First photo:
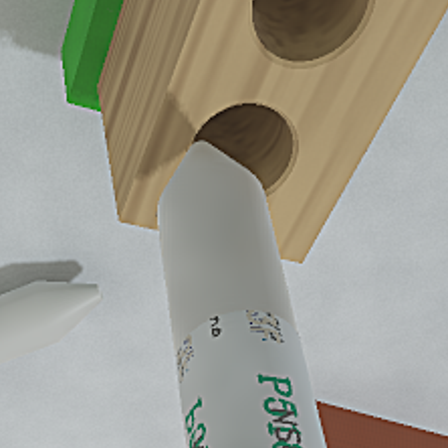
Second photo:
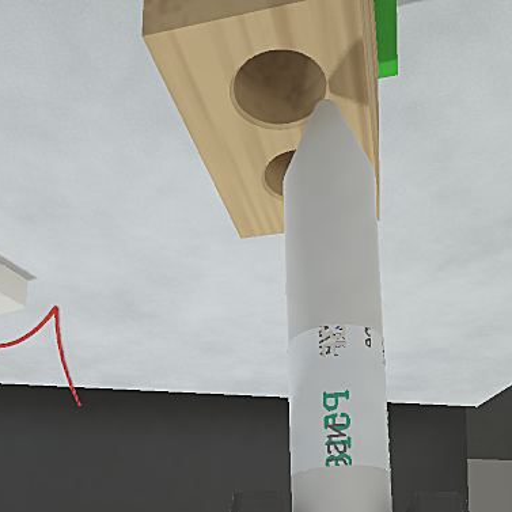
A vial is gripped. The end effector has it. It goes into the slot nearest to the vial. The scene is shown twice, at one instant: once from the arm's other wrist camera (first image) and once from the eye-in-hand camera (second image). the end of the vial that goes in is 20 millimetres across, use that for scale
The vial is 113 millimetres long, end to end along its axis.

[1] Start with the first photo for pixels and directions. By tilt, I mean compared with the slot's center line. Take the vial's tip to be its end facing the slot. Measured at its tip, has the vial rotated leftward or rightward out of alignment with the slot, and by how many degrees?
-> Rightward, 2.3°
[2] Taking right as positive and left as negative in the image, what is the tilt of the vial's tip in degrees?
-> 2.3°
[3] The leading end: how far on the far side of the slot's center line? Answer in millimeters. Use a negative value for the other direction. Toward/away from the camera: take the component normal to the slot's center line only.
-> -7
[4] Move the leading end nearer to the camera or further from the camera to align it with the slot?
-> Further
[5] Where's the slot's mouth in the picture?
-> x=241, y=156
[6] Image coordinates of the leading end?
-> x=200, y=153
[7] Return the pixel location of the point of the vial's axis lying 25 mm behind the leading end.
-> x=215, y=235
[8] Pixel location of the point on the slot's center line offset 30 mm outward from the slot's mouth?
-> x=270, y=252
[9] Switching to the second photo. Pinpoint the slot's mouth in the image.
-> x=279, y=93
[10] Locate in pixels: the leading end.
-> x=325, y=108
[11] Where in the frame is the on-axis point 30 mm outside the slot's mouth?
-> x=278, y=216
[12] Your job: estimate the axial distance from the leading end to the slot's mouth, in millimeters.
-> 5
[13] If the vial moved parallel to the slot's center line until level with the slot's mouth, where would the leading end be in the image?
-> x=325, y=88
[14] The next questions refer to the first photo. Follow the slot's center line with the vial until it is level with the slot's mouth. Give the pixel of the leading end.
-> x=197, y=138
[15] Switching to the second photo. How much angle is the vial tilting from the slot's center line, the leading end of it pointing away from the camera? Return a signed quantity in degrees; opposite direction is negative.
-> 1.3
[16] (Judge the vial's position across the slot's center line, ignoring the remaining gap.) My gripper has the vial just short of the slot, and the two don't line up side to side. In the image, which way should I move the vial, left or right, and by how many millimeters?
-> Left, 10 mm
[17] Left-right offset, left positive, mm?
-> -10 mm
